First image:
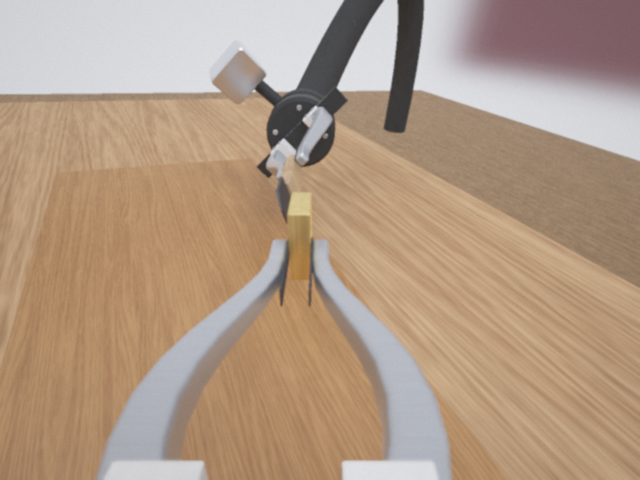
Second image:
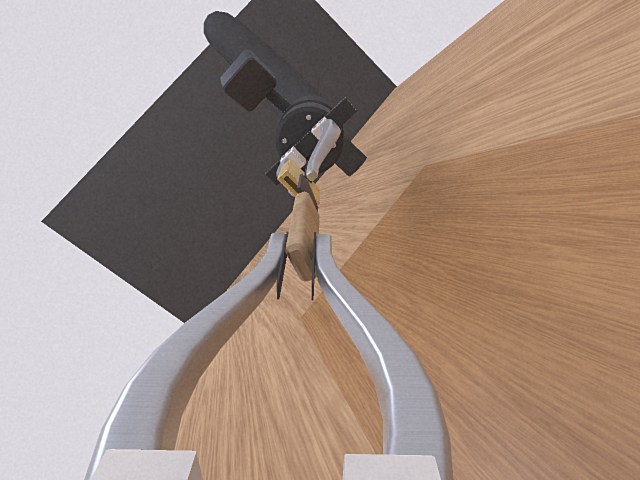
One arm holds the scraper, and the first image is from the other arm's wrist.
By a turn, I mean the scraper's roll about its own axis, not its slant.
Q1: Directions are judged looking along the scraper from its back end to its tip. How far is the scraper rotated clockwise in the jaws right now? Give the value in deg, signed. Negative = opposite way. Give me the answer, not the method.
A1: -24

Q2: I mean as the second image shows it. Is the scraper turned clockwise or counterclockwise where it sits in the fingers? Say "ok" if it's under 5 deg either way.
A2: counterclockwise

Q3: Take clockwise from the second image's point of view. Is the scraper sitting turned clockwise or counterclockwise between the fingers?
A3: counterclockwise
